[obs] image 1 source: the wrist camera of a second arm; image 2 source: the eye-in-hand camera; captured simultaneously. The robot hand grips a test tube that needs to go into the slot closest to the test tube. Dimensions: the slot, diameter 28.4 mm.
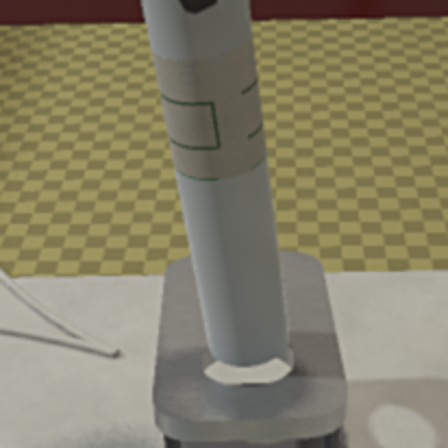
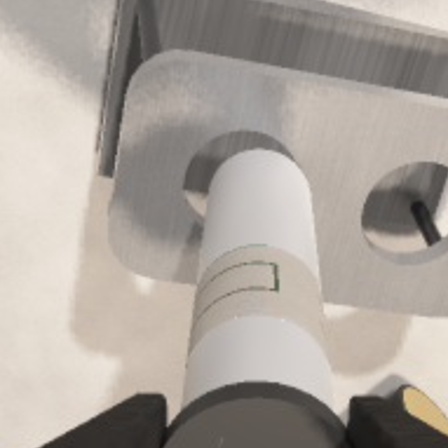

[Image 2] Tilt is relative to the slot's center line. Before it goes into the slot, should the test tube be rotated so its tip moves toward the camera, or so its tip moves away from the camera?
It should be rotated so its tip moves toward the camera.

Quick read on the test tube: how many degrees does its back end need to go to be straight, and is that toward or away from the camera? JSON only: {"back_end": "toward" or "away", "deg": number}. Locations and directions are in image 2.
{"back_end": "away", "deg": 9}

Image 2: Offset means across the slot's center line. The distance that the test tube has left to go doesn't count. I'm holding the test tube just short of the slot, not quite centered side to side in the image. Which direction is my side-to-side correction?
Leftward.

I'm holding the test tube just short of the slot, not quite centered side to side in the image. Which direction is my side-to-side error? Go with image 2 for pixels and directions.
Rightward.

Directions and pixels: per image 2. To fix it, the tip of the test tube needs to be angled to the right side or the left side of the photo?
It needs to be angled to the left side.

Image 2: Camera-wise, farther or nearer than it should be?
Farther

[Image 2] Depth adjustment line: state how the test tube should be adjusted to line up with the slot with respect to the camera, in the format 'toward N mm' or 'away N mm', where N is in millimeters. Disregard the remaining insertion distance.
toward 2.5 mm

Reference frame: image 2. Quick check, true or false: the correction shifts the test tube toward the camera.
True
